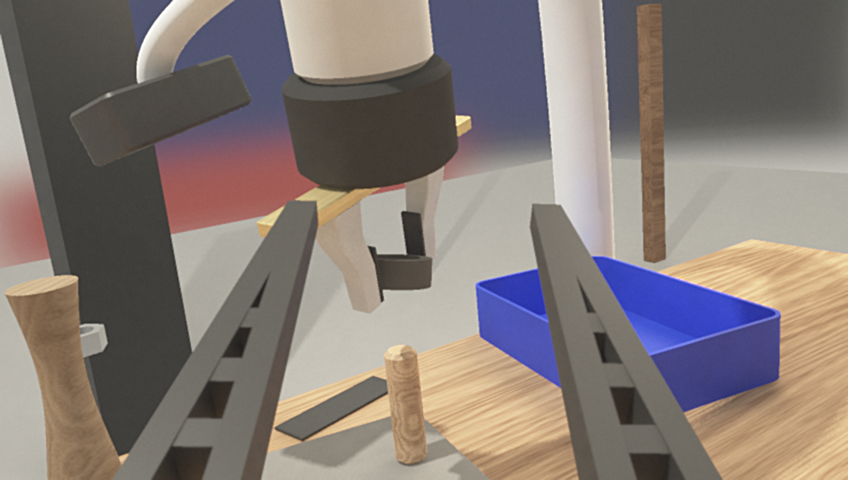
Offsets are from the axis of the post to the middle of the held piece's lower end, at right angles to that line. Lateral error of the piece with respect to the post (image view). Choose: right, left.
Right
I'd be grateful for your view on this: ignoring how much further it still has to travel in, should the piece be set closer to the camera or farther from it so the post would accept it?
farther
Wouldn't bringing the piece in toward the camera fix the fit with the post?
No
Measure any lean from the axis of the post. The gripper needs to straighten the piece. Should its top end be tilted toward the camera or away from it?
toward
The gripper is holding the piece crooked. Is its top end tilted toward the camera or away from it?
away
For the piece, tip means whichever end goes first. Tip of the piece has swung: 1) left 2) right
1
